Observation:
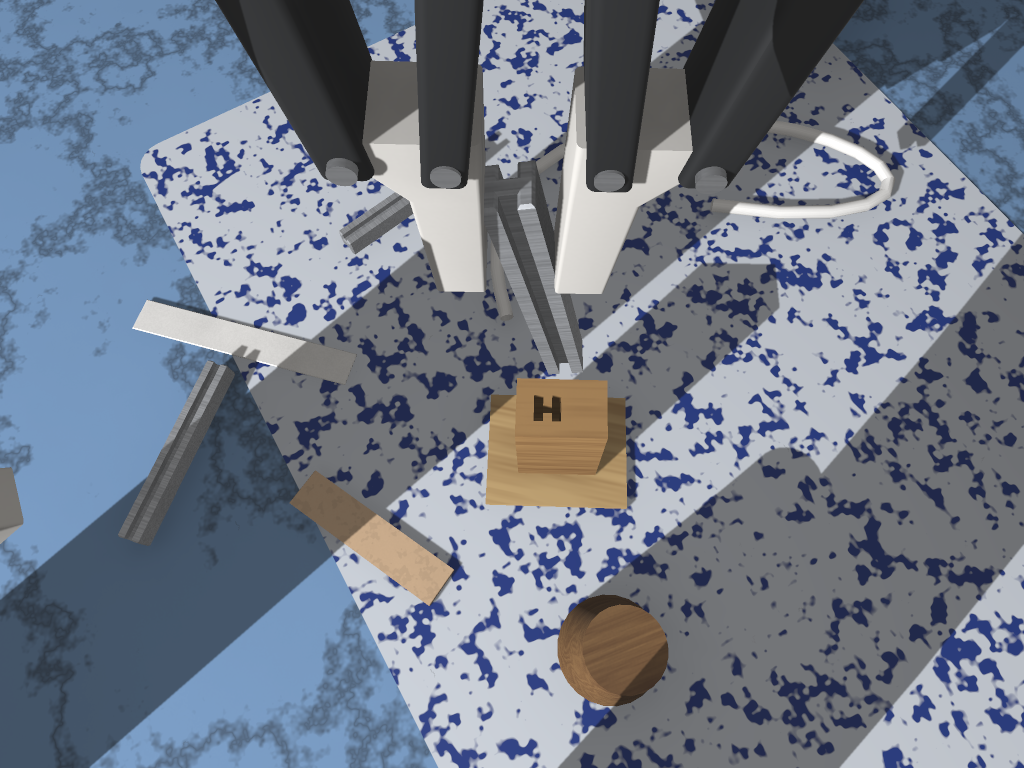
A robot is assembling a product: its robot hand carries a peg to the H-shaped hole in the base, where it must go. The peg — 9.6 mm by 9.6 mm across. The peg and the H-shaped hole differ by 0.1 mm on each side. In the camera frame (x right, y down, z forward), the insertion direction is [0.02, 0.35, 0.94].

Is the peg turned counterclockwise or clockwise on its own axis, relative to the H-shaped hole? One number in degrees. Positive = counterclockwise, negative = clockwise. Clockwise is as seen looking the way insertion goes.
2
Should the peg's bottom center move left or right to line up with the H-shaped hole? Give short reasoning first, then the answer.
Bottom at (565, 358), H-shaped hole at (547, 408)
Gap along the axis ≈ 58.2 mm
Pushed straight in, it lands at (559, 420)
Its miss has a component of 12.5 px right
Scale that way ≈ 2.79 px/mm
Offset = 12.5 / 2.79 = 4.5 mm
Answer: left
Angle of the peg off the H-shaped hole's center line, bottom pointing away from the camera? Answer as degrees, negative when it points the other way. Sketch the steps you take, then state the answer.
If it were straight, the peg would be seen about 23° from end-on
It's seen about 22° from end-on
Its tail end leans 23 - 22 = 1° toward the camera, so its bottom points away from the camera
Answer: 1
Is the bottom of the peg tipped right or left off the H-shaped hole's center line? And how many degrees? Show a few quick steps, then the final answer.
Bottom at (565, 358)
50 mm back along its center line: (537, 273)
If it were straight, that would be at (575, 268)
The difference has a component of 37.4 px left
At about 4.68 px/mm, that's 37.4 / 4.68 = 8.0 mm
Its tail end leans asin(8.0 / 50) = 9° that way, so its bottom points right
Answer: right, 9 degrees
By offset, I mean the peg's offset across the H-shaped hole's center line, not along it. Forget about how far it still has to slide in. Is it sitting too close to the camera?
Yes
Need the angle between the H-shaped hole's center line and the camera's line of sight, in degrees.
19 degrees
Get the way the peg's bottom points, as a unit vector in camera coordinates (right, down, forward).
[0.18, 0.32, 0.93]
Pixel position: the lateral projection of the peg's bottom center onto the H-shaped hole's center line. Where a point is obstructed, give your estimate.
(550, 342)
